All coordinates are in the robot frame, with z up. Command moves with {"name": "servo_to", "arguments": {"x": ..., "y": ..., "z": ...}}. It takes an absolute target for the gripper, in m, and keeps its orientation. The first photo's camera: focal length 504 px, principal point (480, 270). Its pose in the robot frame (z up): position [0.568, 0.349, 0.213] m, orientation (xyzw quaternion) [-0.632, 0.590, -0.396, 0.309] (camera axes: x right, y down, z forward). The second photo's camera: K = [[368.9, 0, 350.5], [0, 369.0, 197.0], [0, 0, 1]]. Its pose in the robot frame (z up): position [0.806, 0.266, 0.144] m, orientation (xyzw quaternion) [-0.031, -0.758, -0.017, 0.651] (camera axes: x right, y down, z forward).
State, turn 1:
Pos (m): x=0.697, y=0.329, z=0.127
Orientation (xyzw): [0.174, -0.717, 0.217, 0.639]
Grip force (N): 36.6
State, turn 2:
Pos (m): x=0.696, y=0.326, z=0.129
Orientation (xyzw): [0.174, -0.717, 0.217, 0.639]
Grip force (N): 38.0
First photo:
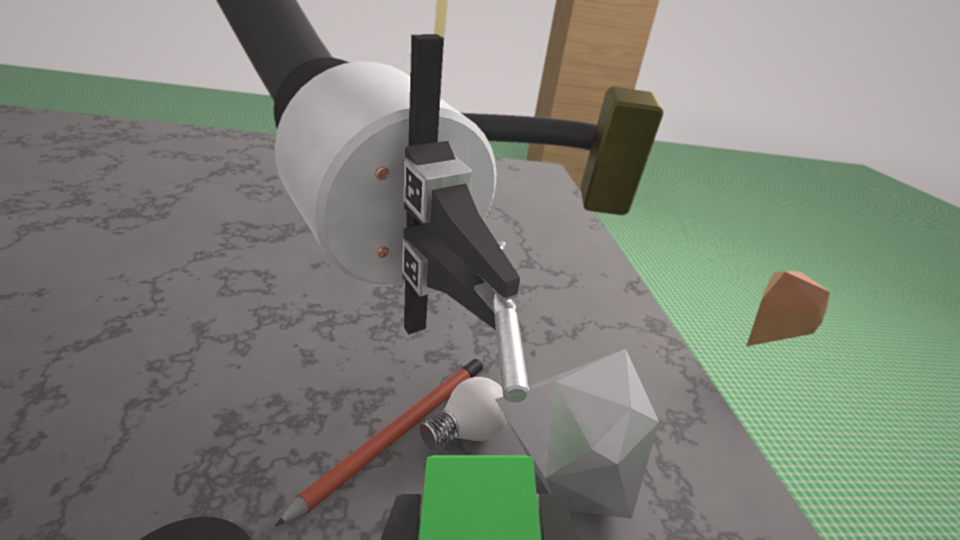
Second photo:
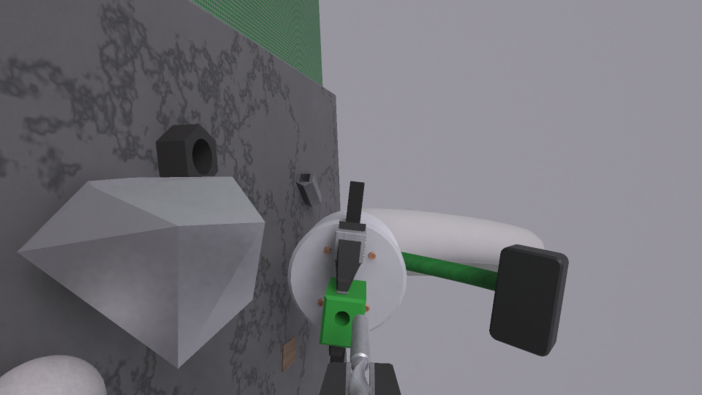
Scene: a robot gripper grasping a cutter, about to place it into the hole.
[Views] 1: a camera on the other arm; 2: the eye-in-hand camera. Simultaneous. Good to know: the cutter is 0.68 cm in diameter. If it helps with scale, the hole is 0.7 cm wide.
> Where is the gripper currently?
x=0.696, y=0.326, z=0.129
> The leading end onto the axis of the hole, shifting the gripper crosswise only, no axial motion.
{"name": "servo_to", "arguments": {"x": 0.697, "y": 0.332, "z": 0.120}}
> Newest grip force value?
38.0 N
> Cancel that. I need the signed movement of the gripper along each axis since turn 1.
x=-0.001, y=-0.003, z=0.002
